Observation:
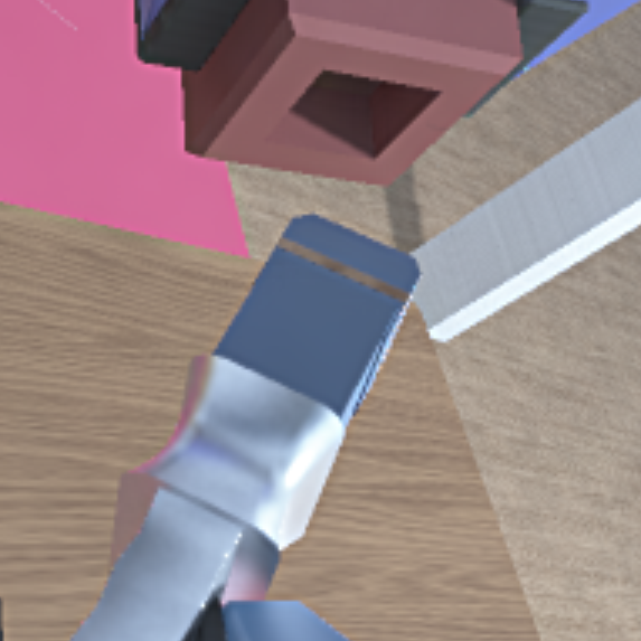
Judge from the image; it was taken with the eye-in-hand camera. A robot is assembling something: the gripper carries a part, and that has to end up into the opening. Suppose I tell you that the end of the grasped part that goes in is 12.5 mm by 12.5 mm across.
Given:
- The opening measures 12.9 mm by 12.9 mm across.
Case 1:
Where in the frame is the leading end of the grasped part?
[352, 268]
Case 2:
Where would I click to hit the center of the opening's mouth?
[350, 117]
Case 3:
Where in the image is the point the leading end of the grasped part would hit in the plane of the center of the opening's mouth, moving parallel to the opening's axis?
[337, 110]
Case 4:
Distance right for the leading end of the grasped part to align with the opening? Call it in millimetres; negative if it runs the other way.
+1
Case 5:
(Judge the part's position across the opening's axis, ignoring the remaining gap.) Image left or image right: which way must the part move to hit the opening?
Image right
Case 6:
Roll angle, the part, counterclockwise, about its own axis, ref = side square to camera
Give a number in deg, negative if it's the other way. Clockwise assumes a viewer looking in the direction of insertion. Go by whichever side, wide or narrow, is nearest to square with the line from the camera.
+6
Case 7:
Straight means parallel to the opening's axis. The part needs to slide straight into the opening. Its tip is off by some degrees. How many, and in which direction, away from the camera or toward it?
19 degrees, away from the camera.
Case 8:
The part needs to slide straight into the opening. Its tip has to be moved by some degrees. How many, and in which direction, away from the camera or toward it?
19 degrees, toward the camera.
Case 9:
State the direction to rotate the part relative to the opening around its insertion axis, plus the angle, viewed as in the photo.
clockwise, 19°
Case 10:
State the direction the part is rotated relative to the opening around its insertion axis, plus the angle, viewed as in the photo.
counterclockwise, 19°
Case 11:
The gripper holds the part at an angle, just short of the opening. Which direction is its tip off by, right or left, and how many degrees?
Right, 26 degrees
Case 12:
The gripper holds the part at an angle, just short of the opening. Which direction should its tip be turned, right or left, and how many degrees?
Left, 26 degrees
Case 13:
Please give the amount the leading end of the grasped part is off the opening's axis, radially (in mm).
2 mm
